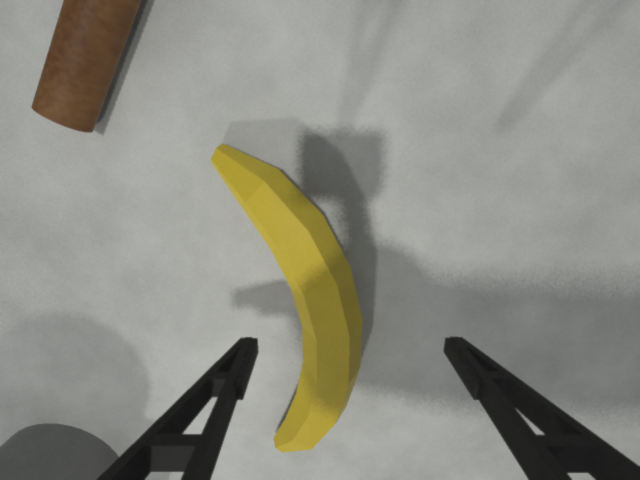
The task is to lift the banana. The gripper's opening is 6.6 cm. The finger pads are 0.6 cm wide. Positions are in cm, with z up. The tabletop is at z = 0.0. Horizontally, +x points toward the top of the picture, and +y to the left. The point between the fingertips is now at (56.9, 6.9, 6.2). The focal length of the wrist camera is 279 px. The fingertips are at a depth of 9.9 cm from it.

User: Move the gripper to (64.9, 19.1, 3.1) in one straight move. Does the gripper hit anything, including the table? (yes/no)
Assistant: no

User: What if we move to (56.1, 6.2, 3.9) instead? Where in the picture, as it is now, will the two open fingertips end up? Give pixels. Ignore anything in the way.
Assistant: (287, 325) and (435, 324)

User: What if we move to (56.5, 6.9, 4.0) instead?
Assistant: (270, 317) and (420, 317)

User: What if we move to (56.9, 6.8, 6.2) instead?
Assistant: (262, 344) and (447, 344)

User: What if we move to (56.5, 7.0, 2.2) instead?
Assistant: (275, 299) and (407, 298)
